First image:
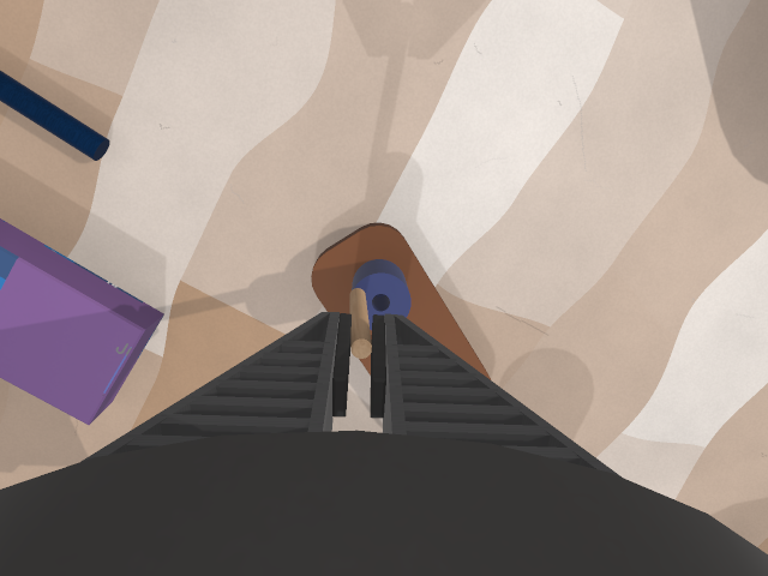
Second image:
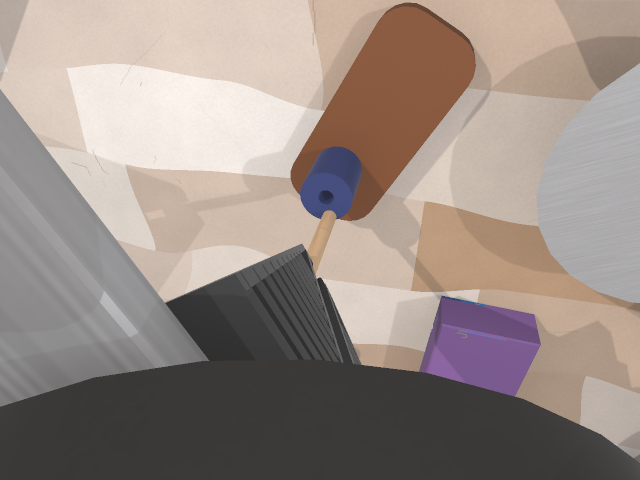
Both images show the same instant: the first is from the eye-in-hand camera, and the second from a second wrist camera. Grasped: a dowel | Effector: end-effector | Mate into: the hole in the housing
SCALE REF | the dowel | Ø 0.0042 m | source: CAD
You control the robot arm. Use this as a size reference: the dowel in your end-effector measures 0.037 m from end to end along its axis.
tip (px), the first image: (357, 295)
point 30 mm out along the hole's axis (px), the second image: (300, 255)
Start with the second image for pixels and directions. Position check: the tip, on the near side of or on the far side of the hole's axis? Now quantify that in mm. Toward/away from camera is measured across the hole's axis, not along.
far side, 5.5 mm
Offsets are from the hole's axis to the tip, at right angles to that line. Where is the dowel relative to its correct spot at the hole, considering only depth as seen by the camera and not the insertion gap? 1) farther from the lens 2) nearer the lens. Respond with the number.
1
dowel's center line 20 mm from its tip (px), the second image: (315, 251)
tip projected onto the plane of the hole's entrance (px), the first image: (357, 295)
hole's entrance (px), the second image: (326, 197)
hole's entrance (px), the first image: (380, 302)
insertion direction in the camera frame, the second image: [0.22, -0.55, 0.81]
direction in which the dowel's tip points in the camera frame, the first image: [-0.06, -0.27, 0.96]
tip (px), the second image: (329, 216)
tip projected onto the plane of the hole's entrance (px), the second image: (329, 216)
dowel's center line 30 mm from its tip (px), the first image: (360, 335)
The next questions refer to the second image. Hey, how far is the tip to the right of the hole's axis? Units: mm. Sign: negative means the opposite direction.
3.2
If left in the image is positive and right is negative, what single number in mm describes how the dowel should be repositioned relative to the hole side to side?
+3.2 mm
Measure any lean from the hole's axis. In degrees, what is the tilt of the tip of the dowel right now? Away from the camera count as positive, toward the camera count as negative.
+3°
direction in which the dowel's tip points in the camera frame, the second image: [0.20, -0.51, 0.84]
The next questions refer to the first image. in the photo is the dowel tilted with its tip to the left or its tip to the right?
left
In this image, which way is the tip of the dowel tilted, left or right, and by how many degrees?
Left, 2 degrees
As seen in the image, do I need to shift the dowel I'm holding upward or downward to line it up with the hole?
downward
